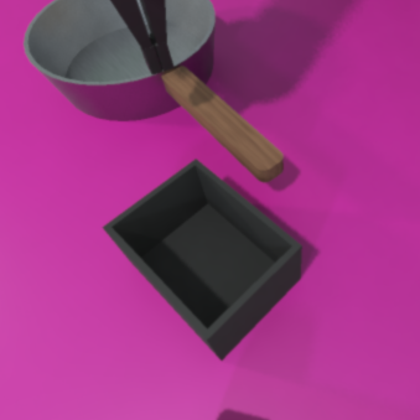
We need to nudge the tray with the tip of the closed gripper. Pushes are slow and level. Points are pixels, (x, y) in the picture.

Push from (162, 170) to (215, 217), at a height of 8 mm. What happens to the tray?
It slides, and turns clockwise by about 20° (seen from above).
